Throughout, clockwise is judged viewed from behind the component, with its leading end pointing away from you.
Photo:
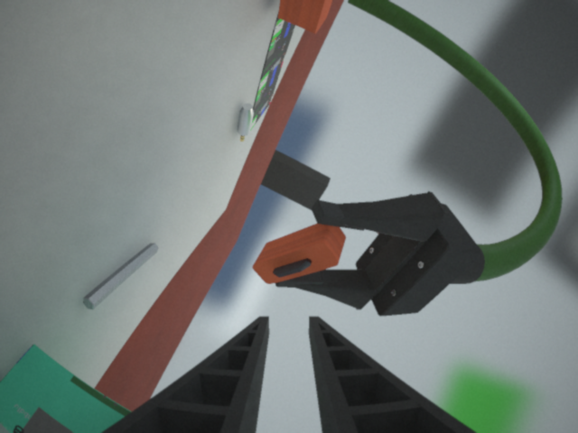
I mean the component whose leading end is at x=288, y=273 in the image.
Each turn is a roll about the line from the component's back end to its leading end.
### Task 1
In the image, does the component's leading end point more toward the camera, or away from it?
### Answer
Toward

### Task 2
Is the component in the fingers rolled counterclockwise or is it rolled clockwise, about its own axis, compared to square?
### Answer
Counterclockwise
